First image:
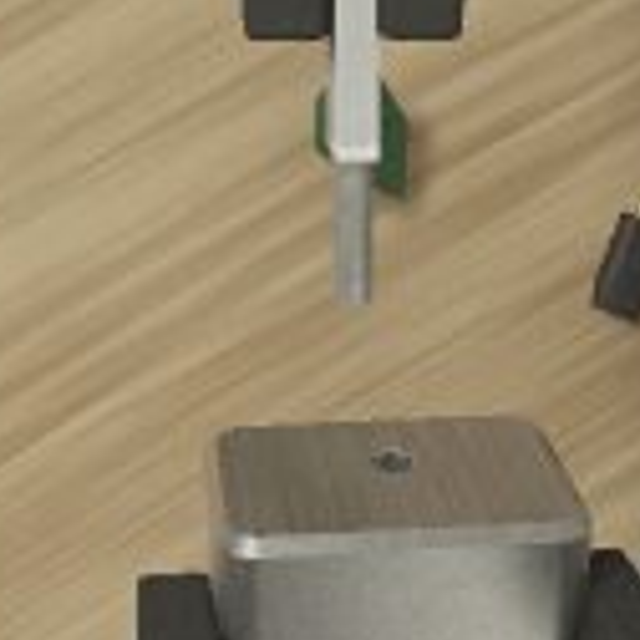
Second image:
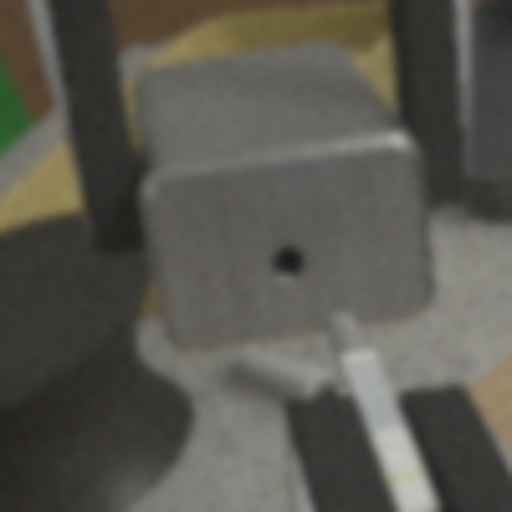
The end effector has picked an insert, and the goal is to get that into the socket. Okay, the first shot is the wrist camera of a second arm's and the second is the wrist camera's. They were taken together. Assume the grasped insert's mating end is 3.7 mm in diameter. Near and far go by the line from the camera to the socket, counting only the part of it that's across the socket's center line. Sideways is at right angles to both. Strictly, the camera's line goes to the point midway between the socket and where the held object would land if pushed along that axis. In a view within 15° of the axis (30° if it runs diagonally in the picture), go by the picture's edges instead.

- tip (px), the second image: [340, 326]
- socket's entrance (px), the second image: [289, 263]
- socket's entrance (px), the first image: [394, 461]
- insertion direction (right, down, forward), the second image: [-0.03, -0.47, 0.88]
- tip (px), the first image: [352, 298]
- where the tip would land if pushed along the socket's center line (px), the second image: [322, 277]
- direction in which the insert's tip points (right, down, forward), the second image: [-0.03, -0.47, 0.88]

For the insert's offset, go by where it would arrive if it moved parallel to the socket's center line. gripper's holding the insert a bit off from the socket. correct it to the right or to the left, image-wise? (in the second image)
to the left

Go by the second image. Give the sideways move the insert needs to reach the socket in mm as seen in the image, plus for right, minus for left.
-3.3 mm
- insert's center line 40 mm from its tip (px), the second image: [402, 493]
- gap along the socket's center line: 16.2 mm
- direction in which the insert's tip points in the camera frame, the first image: [0.05, 0.82, 0.56]

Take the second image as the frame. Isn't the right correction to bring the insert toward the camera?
Yes

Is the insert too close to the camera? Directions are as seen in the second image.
No.
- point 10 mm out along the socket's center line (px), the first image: [396, 367]
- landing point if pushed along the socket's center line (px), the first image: [351, 451]

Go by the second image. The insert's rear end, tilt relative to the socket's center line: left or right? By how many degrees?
0°
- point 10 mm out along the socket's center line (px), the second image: [299, 292]

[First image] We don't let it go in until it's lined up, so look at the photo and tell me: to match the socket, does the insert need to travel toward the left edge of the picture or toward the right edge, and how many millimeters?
Toward the right edge, 4.2 mm

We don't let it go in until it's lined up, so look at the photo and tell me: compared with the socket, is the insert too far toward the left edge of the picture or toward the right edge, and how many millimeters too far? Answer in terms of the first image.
Toward the left edge, 4.2 mm
